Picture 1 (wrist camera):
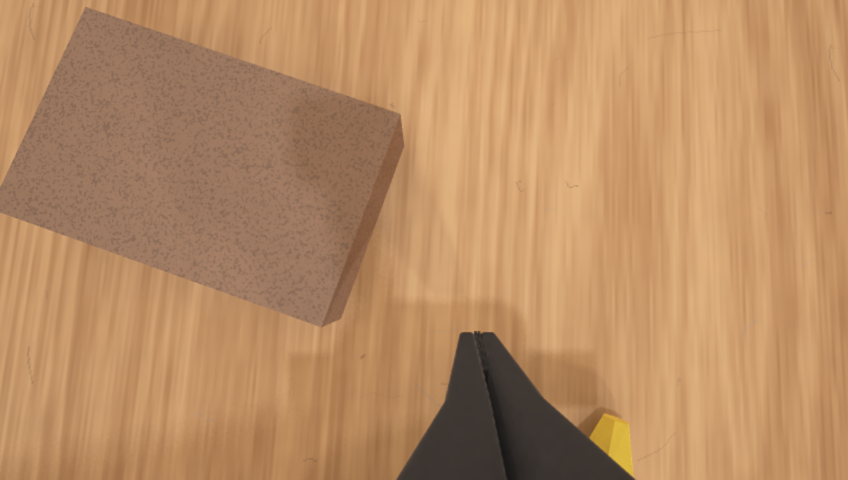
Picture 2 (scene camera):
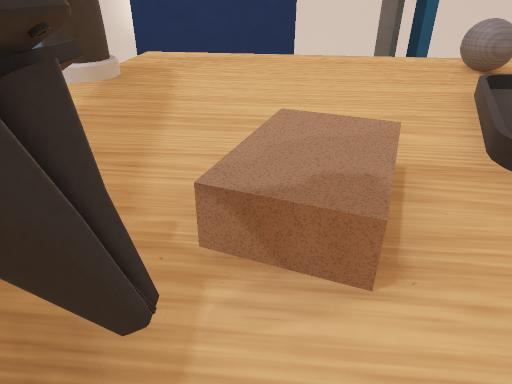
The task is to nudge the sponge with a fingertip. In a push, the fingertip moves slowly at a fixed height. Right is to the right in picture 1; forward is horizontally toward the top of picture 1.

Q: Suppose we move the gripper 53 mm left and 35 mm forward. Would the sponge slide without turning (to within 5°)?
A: Yes

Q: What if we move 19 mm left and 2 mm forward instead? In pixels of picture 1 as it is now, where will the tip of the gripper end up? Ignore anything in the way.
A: [423, 335]

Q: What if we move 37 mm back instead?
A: [477, 454]
